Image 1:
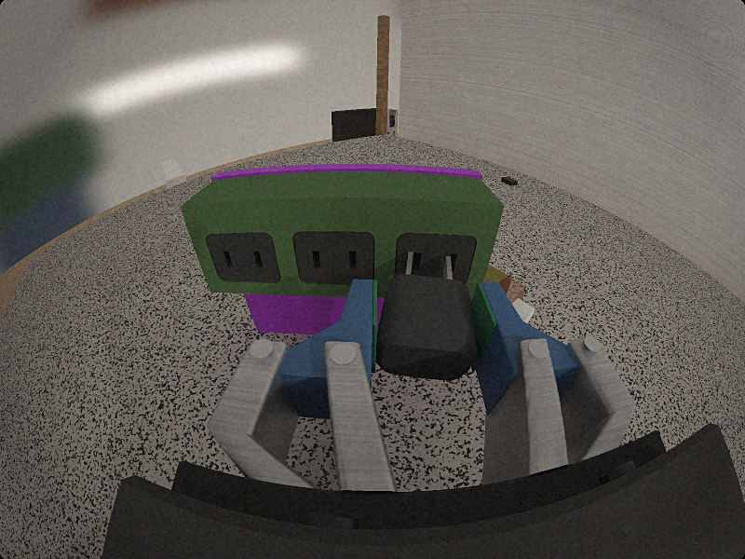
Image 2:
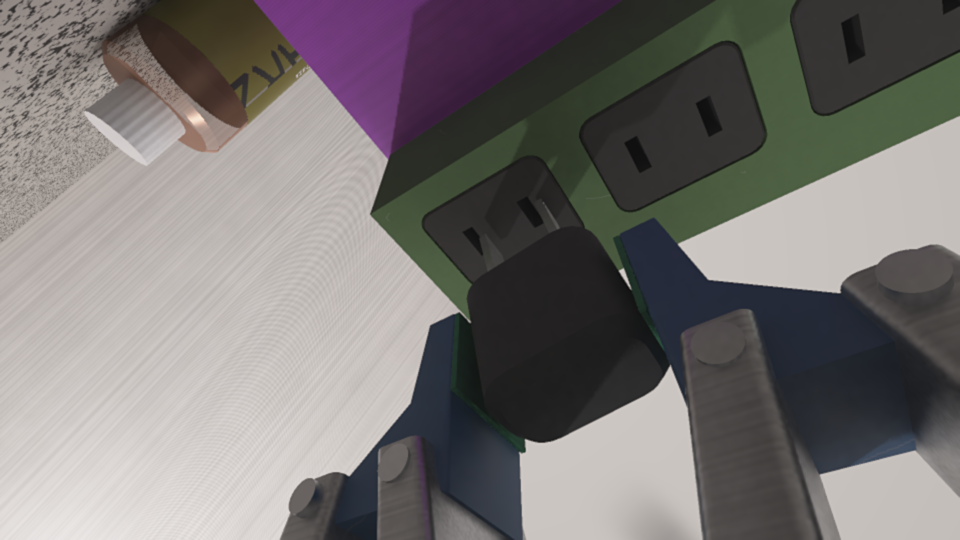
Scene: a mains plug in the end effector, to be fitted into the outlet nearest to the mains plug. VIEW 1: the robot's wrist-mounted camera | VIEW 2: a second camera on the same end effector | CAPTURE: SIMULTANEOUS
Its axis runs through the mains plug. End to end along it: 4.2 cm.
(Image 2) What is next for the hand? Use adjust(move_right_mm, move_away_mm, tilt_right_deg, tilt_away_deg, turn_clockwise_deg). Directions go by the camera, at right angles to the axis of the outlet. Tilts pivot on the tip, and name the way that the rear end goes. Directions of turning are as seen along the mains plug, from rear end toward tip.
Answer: adjust(-2.8, 0.2, -8, 4, 0)
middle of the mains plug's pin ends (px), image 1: (428, 261)
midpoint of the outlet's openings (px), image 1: (434, 262)
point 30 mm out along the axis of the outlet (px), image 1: (451, 326)
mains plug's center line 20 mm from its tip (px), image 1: (427, 300)
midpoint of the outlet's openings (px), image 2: (503, 227)
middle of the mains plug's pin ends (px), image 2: (517, 228)
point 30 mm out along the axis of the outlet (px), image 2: (509, 337)
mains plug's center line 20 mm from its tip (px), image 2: (540, 288)
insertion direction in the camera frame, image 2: [0.02, -0.62, 0.78]
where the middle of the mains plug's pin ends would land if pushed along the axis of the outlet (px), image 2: (517, 225)
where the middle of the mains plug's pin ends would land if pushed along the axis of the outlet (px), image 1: (428, 259)

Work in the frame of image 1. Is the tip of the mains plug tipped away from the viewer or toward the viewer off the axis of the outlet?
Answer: away
